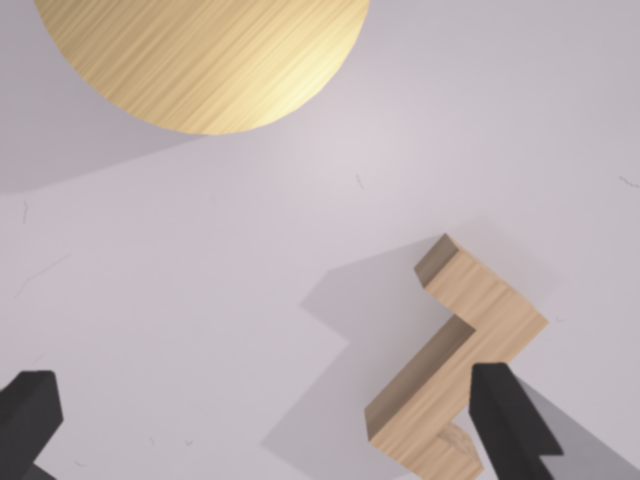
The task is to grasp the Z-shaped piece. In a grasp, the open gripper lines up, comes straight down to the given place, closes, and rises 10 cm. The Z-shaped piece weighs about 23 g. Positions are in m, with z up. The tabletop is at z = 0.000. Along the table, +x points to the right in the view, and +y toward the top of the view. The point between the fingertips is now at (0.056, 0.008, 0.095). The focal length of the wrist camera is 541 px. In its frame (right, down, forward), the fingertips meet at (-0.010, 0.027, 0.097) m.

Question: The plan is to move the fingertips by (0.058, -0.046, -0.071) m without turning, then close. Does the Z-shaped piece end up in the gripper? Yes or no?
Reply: No

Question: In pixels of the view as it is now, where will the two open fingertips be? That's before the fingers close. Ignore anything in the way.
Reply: (352, 392) and (573, 388)

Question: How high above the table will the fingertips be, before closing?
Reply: 0.024 m
